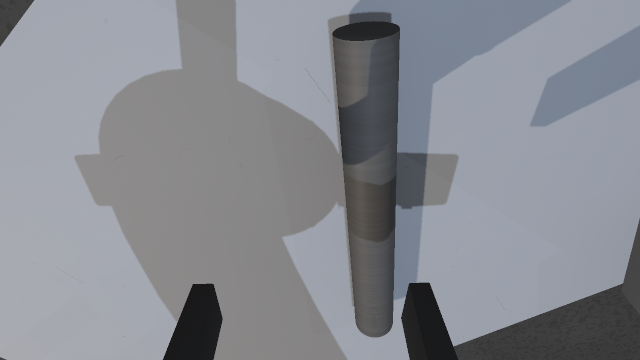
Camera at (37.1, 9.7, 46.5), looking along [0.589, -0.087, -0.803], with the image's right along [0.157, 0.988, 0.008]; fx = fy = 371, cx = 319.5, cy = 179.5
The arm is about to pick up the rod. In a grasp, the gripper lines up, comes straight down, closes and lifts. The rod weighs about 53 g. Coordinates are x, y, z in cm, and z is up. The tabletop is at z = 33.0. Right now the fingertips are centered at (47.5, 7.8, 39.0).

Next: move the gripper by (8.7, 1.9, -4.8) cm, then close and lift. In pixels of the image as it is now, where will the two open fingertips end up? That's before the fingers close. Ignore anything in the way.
(317, 317) and (425, 317)

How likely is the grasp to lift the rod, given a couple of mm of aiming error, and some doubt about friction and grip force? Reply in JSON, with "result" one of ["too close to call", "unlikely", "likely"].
{"result": "too close to call"}
